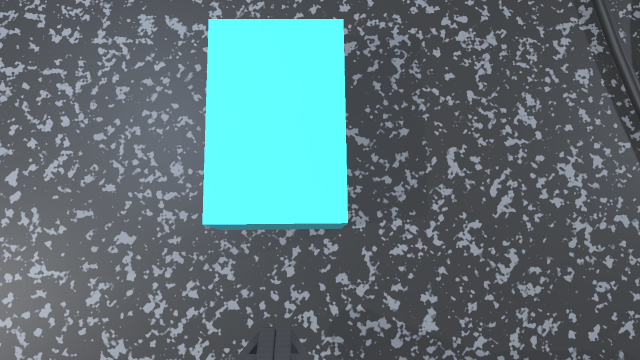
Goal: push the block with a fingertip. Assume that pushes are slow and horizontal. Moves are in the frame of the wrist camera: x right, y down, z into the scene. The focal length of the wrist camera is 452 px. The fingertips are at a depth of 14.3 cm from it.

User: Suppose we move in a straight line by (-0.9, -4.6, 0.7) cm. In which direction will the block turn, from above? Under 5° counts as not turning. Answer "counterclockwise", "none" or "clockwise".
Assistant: clockwise

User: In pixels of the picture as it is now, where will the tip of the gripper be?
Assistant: (250, 192)

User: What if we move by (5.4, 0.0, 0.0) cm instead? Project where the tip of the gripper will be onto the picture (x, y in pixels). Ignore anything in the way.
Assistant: (448, 337)
